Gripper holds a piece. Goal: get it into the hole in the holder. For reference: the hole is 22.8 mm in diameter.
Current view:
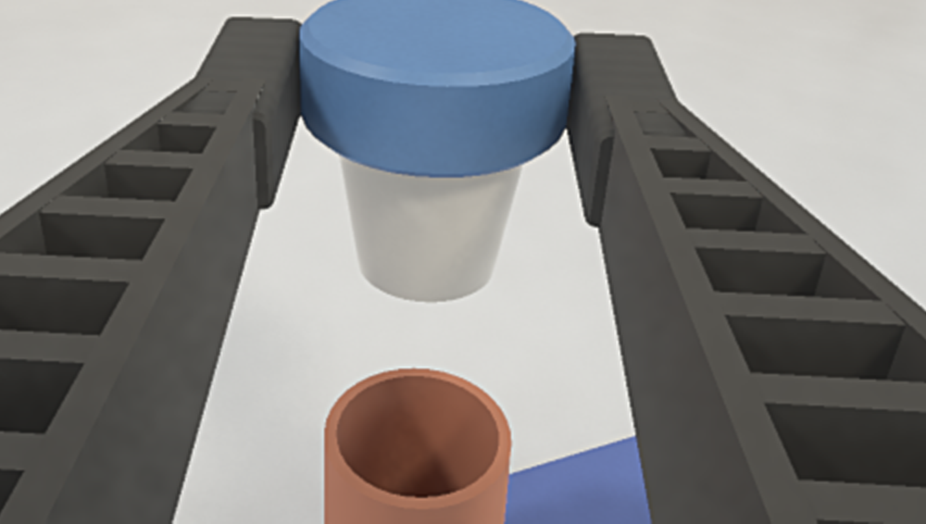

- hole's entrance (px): (417, 431)
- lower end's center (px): (426, 260)
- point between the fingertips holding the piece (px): (435, 67)
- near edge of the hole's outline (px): (414, 497)
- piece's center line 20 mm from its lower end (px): (432, 119)
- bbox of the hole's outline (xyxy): [336, 375, 498, 497]
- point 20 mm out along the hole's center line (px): (423, 314)
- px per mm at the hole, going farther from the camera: 5.3
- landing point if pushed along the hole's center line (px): (418, 432)
